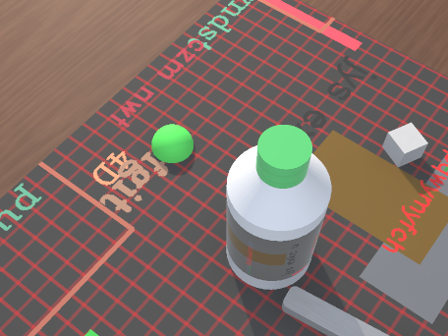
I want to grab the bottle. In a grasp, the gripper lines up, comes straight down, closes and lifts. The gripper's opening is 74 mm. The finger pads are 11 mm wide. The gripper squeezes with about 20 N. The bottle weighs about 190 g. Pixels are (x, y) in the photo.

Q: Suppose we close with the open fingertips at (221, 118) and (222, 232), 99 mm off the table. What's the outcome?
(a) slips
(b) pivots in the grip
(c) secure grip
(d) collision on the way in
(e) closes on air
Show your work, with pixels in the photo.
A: Way in: clear.
Between the pads: nothing. They close 10 mm to the side of it.
Answer: e
